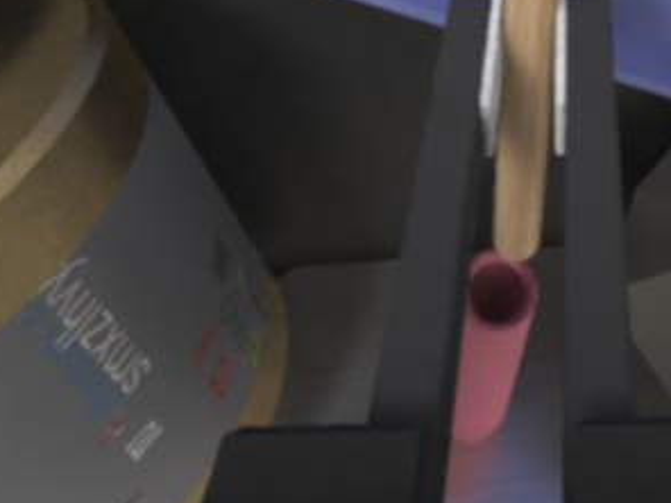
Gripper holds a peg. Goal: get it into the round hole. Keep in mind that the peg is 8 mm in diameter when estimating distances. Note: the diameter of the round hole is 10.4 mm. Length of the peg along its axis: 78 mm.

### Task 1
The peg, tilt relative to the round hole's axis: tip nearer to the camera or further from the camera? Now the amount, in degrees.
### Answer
Further, 1°

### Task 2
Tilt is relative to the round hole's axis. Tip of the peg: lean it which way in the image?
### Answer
Left

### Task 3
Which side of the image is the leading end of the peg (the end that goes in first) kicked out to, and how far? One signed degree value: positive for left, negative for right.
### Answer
-7°
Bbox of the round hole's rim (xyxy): [469, 258, 525, 319]
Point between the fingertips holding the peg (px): (531,5)
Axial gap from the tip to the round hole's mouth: 16.5 mm
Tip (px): (516,237)
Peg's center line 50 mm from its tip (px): (530,18)

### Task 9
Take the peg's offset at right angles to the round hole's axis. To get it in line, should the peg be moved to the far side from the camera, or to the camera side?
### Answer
To the far side from the camera, 0.9 mm.

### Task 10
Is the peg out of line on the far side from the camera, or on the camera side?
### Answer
On the camera side, 0.9 mm.
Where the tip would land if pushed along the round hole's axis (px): (502,295)
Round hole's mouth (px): (497,288)
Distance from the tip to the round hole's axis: 1.4 mm
